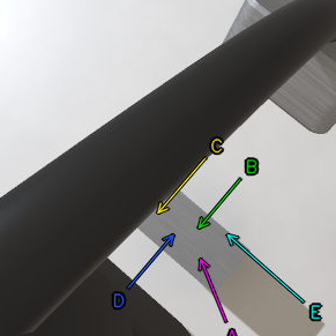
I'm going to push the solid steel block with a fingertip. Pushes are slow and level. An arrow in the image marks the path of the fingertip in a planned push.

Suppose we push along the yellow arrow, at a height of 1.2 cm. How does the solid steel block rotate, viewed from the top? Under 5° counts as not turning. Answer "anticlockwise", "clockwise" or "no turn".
anticlockwise
